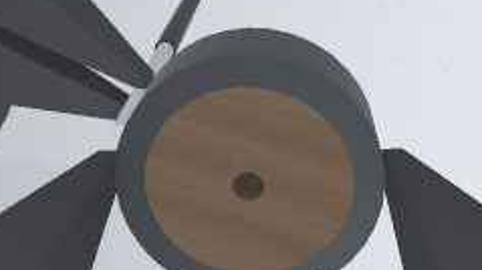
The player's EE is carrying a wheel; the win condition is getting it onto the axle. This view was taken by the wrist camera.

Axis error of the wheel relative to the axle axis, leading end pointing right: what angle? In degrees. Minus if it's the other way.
2
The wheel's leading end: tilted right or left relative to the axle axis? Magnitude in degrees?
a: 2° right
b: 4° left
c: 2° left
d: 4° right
a
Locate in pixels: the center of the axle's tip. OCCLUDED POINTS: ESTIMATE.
x=121, y=136
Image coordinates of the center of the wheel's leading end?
x=254, y=143
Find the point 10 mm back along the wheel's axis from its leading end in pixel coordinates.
x=251, y=167
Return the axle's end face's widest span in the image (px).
24 px
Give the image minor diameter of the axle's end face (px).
21 px
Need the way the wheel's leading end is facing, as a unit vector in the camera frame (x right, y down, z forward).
[0.04, -0.38, 0.92]
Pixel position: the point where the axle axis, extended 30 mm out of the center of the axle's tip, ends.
x=83, y=213
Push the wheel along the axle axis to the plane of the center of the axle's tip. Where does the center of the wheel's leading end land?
x=255, y=140
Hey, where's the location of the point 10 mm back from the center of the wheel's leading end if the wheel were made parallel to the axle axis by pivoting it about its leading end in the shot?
x=253, y=167
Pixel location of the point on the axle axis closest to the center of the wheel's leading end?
x=119, y=139
